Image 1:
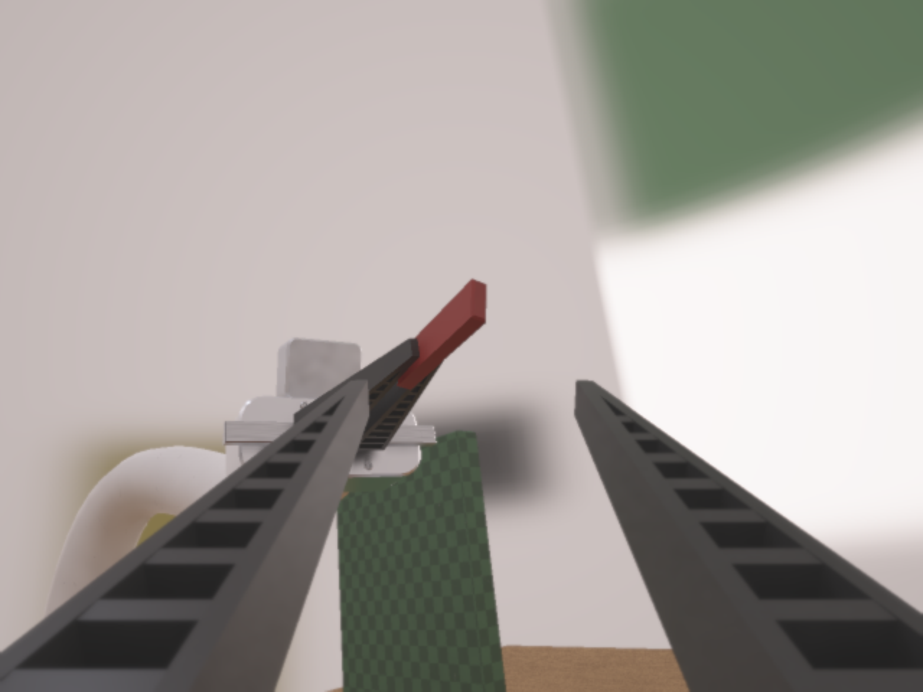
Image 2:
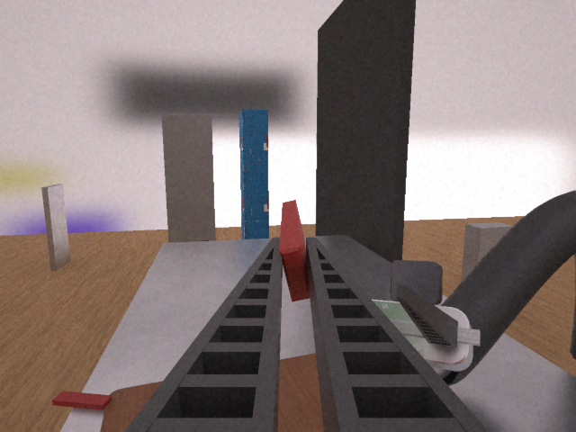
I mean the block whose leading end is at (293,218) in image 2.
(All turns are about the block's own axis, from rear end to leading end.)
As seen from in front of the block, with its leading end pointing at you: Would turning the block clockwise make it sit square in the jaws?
no
